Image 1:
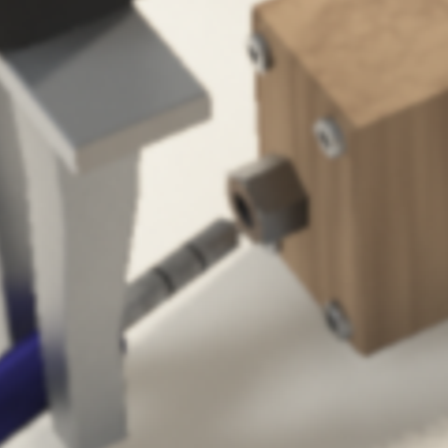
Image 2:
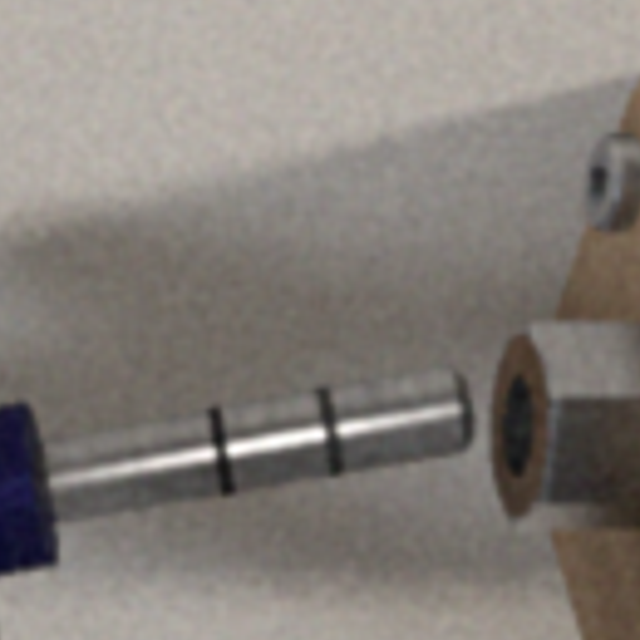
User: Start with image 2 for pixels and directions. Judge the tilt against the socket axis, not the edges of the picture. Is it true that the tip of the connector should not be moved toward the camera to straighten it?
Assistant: Yes
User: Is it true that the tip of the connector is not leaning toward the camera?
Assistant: No
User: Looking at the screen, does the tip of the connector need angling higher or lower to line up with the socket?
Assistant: Lower
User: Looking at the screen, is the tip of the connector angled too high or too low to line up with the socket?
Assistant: Too high
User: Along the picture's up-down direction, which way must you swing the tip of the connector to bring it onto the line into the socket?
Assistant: Downward
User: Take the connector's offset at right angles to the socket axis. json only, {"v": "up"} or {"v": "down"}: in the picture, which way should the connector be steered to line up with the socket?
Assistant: {"v": "down"}
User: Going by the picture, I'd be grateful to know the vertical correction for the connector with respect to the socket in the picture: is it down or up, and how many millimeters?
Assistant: Down, 1.4 mm
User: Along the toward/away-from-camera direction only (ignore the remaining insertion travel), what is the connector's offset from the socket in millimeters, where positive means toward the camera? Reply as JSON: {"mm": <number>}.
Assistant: {"mm": -2.4}
